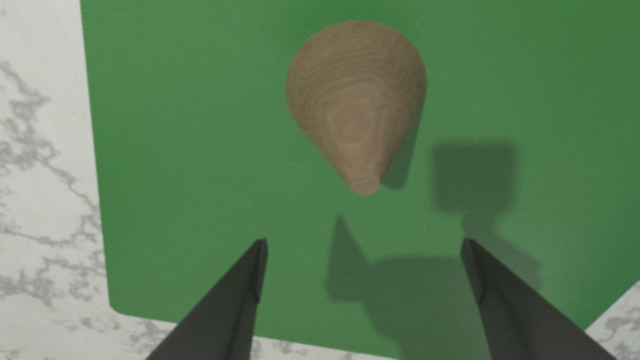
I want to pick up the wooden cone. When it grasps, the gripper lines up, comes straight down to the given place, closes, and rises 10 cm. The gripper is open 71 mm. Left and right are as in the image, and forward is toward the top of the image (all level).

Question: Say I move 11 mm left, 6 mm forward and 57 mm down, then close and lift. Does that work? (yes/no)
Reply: yes
